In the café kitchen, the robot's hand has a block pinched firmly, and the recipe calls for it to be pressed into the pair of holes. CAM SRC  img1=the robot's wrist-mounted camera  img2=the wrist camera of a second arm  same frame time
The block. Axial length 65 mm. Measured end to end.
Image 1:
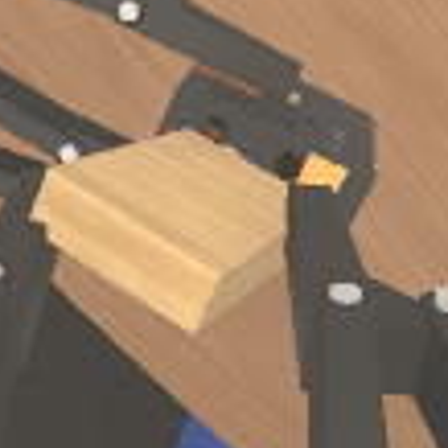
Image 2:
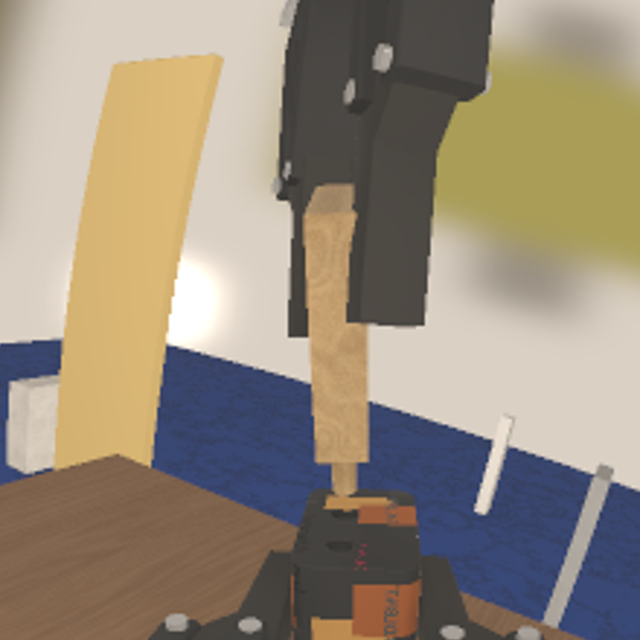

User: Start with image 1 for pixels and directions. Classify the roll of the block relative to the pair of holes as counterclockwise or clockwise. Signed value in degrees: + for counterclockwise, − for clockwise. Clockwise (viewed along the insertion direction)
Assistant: 2
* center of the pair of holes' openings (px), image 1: [251, 148]
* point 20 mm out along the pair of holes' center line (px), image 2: [344, 449]
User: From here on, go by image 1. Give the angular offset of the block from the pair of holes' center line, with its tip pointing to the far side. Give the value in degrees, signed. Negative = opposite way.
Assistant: 3
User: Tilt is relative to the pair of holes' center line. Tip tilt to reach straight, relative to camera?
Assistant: 3° toward the camera.
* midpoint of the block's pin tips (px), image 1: [265, 179]
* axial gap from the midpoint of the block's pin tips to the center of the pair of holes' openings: 14 mm
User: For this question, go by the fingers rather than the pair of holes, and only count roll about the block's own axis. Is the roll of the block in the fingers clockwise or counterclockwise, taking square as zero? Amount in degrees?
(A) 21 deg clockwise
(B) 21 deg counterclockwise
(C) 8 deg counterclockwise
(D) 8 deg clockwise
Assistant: A
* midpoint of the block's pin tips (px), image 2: [345, 467]
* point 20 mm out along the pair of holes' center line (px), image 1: [238, 176]
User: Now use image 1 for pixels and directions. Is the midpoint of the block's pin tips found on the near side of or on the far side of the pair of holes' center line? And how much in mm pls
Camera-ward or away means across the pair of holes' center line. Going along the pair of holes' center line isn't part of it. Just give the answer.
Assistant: 1 mm to the far side
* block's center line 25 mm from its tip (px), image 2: [342, 375]
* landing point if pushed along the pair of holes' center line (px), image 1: [272, 159]
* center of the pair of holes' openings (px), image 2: [342, 528]
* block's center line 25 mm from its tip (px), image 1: [220, 201]
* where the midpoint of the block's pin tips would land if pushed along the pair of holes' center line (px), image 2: [344, 519]
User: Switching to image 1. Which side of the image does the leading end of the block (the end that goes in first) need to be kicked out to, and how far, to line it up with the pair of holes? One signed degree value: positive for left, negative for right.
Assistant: 16°
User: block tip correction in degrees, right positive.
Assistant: -16
